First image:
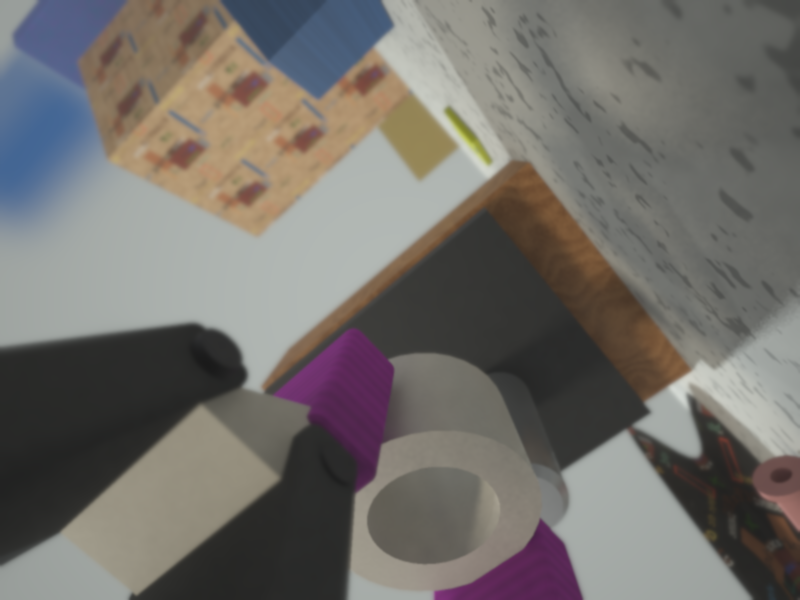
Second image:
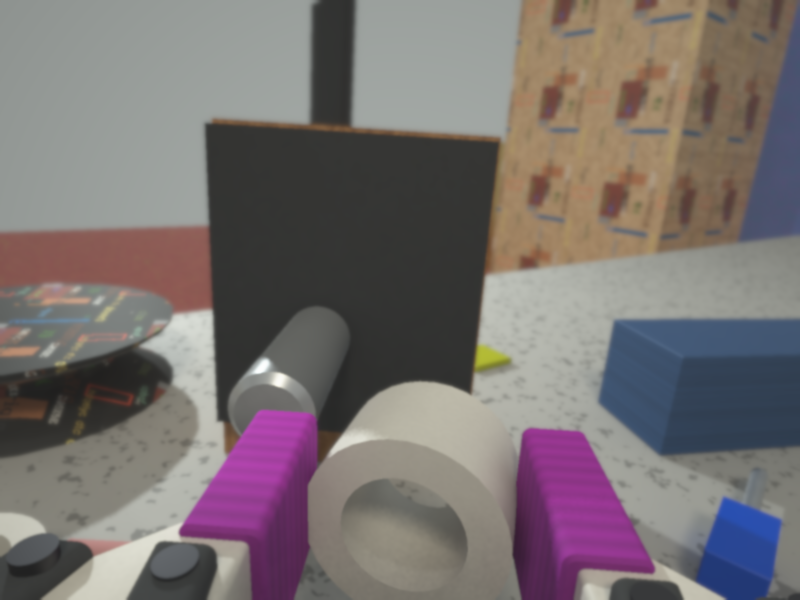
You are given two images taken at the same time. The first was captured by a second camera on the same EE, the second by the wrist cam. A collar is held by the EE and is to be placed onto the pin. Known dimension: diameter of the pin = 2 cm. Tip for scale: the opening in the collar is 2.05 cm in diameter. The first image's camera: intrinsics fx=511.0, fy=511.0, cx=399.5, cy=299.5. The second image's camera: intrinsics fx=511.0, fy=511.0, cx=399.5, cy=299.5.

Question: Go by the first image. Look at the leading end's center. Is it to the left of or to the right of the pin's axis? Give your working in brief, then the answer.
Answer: Leading end at (419, 428), pin at (526, 506)
Gap along the axis ≈ 12.6 mm
Pushed straight on, it lands at (420, 397)
Its miss has a component of 90.2 px to the left
Scale that way ≈ 4.58 px/mm
Offset = 90.2 / 4.58 = 19.7 mm
Answer: Left

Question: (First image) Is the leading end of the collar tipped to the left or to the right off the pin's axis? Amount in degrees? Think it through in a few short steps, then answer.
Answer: Leading end at (419, 428)
20 mm back along its center line: (432, 512)
If it were straight, that would be at (415, 496)
The difference has a component of 14.2 px to the right
At about 6.47 px/mm, that's 14.2 / 6.47 = 2.2 mm
Its back end leans asin(2.2 / 20) = 6° that way, so its leading end points to the left
Answer: 6° left

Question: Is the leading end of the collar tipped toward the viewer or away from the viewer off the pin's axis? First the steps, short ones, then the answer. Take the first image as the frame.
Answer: Leading end at (419, 428)
20 mm back along its center line: (432, 512)
If it were straight, that would be at (415, 496)
The difference has a component of 19.3 px away from the viewer
At about 5.57 px/mm, that's 19.3 / 5.57 = 3.5 mm
Its back end leans asin(3.5 / 20) = 10° that way, so its leading end points toward the viewer
Answer: Toward

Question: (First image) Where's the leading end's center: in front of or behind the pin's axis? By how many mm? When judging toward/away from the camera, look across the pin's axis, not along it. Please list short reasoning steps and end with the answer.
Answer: The first image: leading end at (419, 428), pin at (526, 506)
The second image: leading end at (430, 461), pin at (268, 417)
Let g be the gap along the axis, d the offset away from the first image's camera, and s the offset to the right in the first image
s ≈ -19.7 mm
In the first image it looks -17.0 mm out along the axis: 0.63 g + 0.77 d + 0.1 s = -17.0
In the second image it looks 31.0 mm across the axis (right is positive): -1.0 d - 0.06 s = 31.0
Solving: g = 12.6 mm, d = -29.8 mm
Answer: 29.8 mm in front

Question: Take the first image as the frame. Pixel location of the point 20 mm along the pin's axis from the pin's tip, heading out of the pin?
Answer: (545, 577)

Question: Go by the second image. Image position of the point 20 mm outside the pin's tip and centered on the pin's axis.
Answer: (235, 471)

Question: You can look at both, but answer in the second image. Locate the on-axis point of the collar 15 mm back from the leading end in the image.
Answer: (411, 511)

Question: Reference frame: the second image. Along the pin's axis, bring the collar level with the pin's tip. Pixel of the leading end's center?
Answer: (431, 427)
